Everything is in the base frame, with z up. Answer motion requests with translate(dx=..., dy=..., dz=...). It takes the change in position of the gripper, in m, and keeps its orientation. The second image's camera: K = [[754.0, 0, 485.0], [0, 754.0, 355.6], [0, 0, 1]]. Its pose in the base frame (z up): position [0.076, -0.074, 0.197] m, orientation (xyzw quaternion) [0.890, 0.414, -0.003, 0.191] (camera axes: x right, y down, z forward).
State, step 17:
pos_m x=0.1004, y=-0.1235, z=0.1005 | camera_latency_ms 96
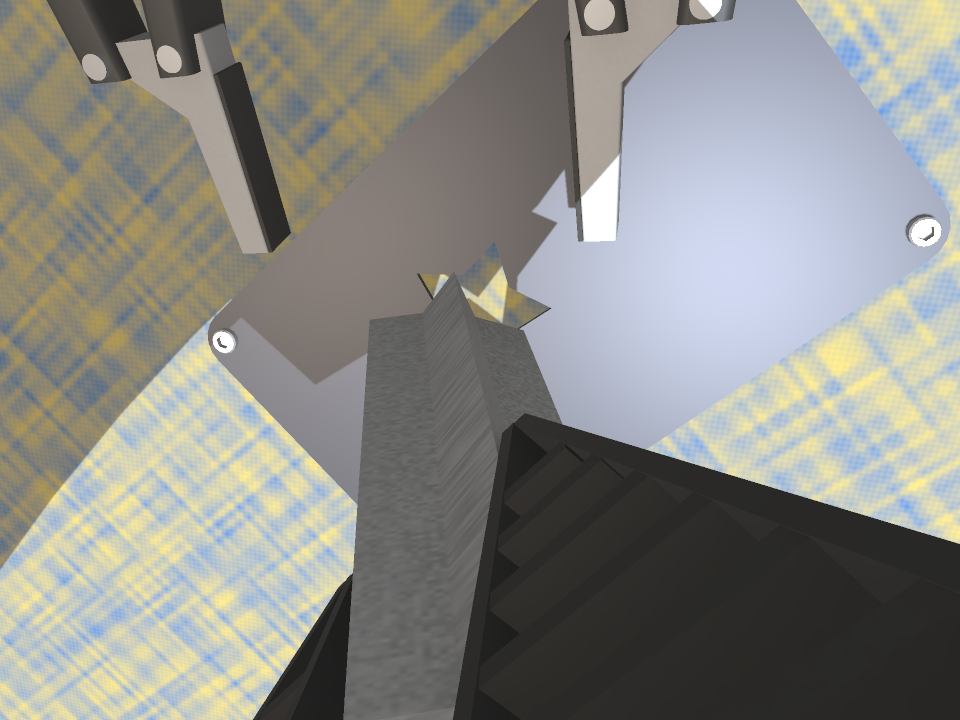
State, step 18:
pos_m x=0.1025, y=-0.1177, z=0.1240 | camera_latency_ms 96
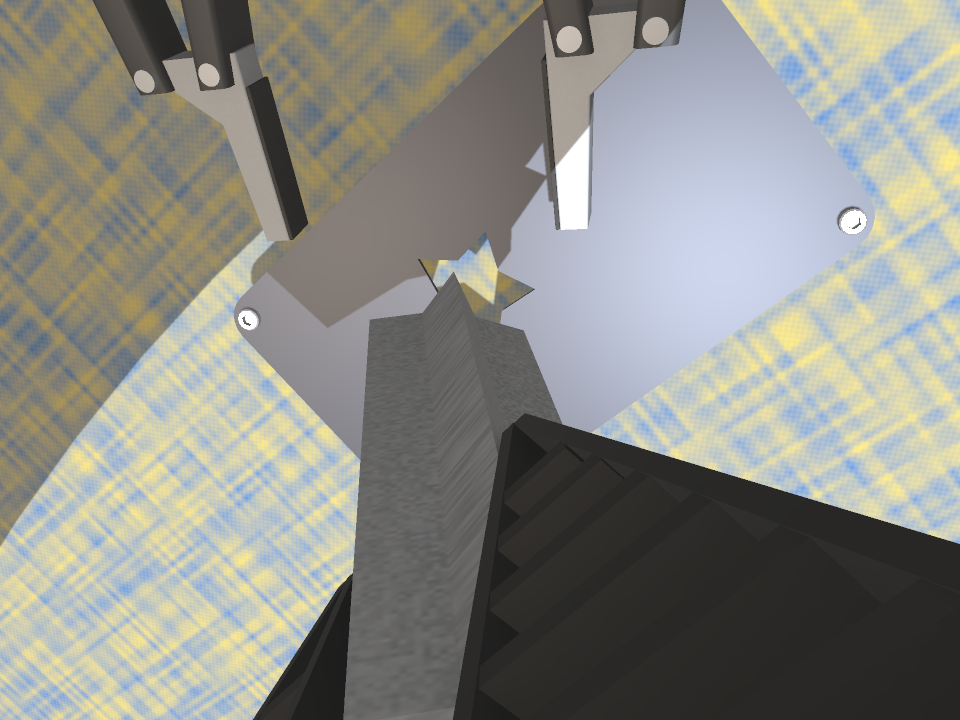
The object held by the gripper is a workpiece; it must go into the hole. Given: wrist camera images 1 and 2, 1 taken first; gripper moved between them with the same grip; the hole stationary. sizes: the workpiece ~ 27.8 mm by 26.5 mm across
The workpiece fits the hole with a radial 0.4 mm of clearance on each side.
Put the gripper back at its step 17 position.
translate(dx=-0.0021, dy=-0.0058, dz=-0.0235)
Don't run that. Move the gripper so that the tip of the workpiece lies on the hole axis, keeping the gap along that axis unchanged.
translate(dx=-0.0003, dy=-0.0044, dz=0.0000)
